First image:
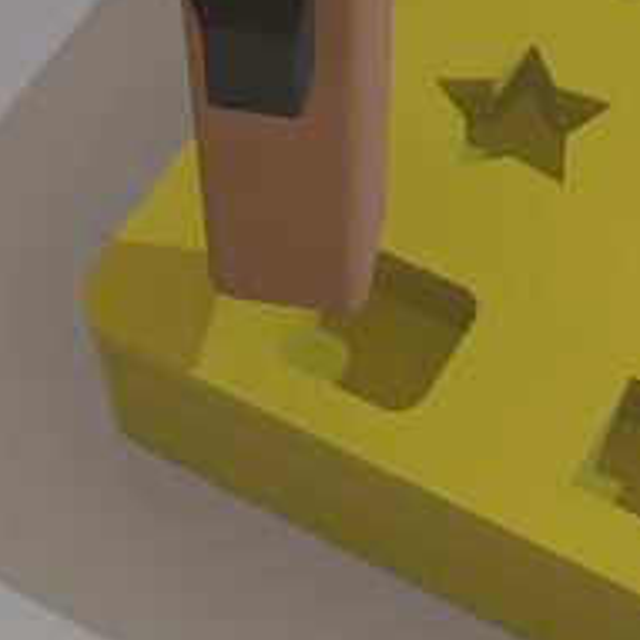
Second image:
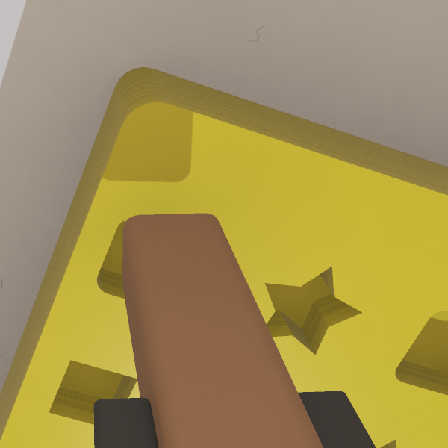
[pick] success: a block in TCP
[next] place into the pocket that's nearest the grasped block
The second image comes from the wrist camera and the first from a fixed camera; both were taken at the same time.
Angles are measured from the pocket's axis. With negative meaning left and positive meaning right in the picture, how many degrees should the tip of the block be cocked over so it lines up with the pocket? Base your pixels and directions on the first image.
2°
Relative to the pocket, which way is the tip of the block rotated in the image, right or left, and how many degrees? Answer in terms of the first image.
Left, 2 degrees
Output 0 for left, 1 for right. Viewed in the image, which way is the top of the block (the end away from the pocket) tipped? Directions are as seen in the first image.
1
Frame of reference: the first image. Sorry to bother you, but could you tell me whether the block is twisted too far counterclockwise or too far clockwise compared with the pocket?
Counterclockwise
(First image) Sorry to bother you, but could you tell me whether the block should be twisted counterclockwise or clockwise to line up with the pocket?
Clockwise
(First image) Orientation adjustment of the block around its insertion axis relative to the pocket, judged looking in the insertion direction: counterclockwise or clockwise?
clockwise
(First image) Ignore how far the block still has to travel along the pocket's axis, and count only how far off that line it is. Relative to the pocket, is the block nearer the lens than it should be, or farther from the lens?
Farther
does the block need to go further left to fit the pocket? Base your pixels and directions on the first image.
no
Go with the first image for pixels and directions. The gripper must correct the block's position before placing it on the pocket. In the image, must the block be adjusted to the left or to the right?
To the right
